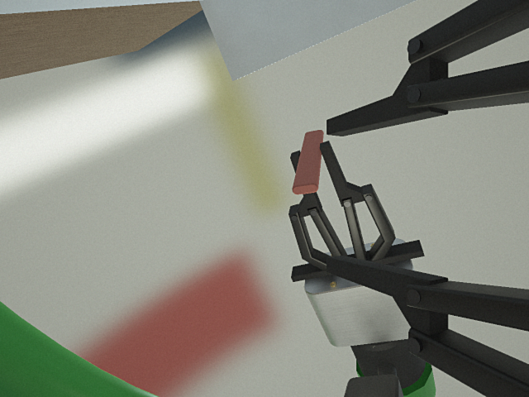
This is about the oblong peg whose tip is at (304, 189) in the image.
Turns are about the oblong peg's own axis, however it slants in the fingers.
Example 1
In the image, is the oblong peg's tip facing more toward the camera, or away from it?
Toward
